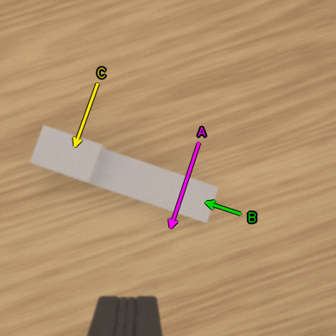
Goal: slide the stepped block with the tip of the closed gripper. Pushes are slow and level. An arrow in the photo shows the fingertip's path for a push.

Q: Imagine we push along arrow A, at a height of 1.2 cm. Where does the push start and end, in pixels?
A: From (198, 143) to (170, 227)

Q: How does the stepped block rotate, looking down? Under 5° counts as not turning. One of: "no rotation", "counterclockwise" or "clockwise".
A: clockwise
